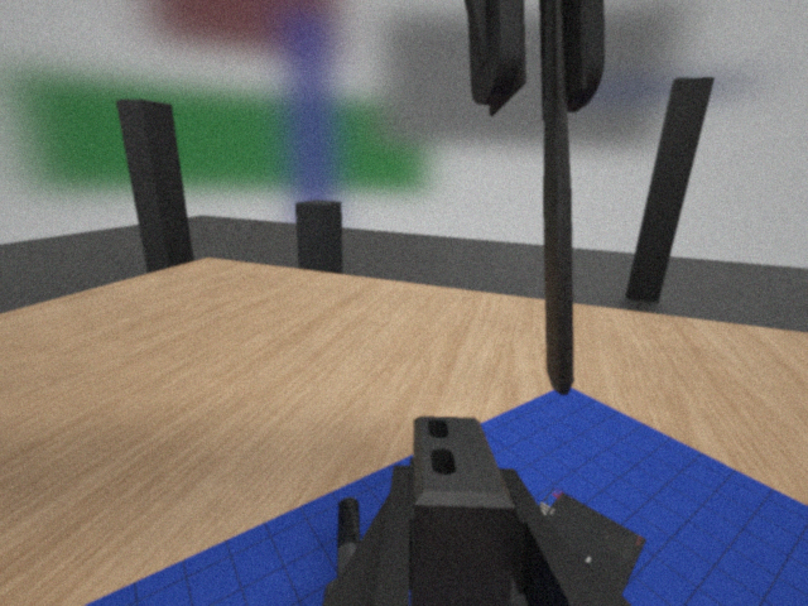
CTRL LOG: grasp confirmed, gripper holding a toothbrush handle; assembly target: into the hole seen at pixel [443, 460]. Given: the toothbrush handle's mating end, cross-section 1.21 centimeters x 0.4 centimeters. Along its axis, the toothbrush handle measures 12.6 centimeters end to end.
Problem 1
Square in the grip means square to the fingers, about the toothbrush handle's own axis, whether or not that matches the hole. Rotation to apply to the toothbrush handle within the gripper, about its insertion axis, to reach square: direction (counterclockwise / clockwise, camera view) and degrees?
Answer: counterclockwise, 14°
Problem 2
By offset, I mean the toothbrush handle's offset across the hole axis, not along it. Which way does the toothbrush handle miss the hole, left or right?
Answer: right
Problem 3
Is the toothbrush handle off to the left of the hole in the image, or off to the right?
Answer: It's off to the right.
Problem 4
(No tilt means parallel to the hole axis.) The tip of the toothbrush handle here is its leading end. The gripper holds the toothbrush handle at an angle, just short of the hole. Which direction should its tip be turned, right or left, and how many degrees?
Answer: Left, 4 degrees
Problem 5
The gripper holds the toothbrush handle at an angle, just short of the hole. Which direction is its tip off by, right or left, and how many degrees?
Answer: Right, 4 degrees
